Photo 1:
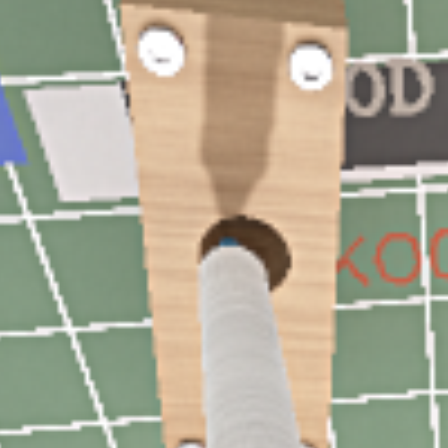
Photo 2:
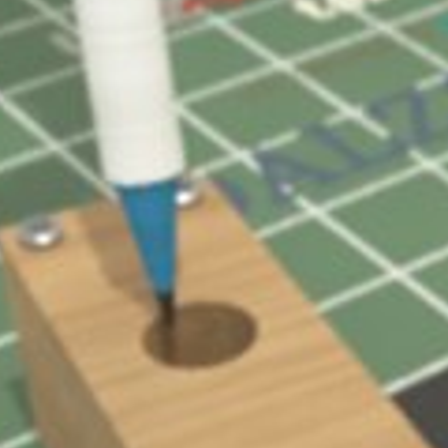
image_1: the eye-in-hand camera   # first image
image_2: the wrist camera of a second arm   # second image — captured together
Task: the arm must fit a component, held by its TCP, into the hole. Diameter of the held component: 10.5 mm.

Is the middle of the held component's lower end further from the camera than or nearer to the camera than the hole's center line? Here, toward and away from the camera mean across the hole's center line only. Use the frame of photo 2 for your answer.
Further
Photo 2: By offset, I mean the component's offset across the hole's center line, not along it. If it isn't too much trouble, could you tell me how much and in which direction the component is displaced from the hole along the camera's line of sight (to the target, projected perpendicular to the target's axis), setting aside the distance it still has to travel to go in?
2.6 mm away from the camera
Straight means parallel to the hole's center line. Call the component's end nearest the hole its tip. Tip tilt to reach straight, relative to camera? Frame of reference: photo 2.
15° away from the camera.
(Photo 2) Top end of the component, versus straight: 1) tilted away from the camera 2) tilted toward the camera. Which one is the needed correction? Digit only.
2
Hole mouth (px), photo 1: (245, 257)
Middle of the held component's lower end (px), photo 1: (227, 238)
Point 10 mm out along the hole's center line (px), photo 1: (245, 289)
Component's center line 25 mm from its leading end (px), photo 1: (233, 285)
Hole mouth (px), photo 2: (200, 334)
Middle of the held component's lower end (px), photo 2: (170, 326)
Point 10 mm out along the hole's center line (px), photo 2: (191, 273)
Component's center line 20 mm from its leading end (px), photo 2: (147, 185)
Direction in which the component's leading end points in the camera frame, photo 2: [0.08, 0.92, 0.39]
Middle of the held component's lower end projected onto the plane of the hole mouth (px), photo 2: (170, 327)
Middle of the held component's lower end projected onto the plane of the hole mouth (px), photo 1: (227, 237)
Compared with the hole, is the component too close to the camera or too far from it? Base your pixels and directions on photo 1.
Too close
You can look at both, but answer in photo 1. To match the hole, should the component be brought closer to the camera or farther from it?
Farther
